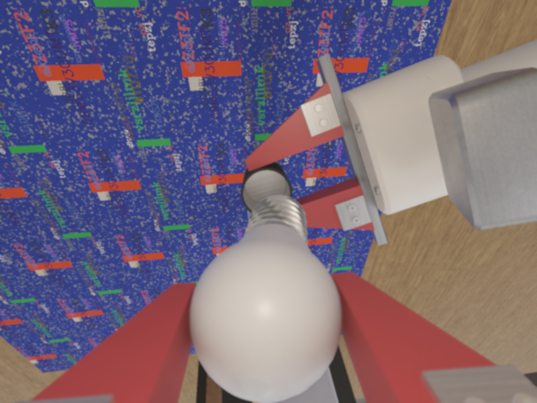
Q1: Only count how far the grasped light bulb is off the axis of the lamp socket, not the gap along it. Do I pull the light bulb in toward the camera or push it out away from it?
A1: Pull it in toward the camera, 4 mm.

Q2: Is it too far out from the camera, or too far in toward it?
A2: Too far out from the camera, 4 mm.

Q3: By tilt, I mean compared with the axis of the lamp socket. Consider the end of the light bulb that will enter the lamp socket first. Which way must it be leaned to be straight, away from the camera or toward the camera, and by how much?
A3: Away from the camera, 9.9°

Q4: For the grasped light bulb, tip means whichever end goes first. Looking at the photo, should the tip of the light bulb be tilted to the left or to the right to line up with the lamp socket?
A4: To the left.

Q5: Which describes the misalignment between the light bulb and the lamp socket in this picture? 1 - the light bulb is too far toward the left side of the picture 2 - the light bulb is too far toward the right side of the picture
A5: 2

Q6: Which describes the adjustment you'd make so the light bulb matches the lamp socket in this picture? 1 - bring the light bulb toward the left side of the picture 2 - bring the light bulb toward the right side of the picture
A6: 1
